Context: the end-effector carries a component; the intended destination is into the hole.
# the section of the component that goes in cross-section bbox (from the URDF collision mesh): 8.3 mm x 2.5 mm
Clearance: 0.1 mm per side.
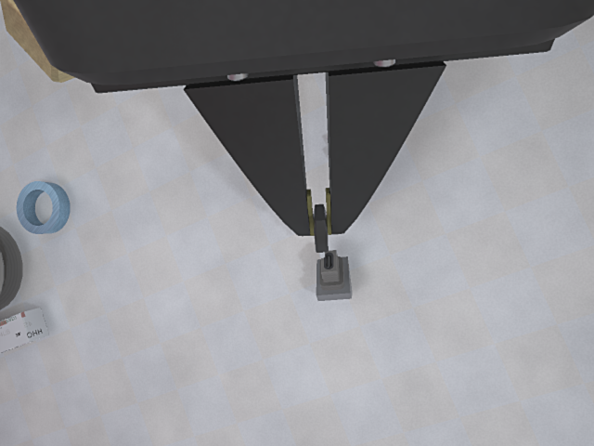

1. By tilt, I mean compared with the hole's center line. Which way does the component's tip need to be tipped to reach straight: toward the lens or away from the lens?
Toward the lens, by 5°.
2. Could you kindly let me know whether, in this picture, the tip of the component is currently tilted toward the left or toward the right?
The tip is tilted toward the left.
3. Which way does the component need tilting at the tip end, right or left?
Right
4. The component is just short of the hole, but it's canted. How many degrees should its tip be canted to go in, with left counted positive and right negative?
-7°
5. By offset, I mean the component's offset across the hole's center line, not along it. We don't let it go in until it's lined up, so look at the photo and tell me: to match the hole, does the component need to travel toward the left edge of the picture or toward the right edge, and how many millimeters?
Toward the right edge, 2 mm
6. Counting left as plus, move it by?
-2 mm
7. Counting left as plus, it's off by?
2 mm
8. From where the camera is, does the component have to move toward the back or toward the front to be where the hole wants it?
back
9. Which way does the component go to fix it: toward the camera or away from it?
Away from the camera, 2 mm.
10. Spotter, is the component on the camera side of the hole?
Yes
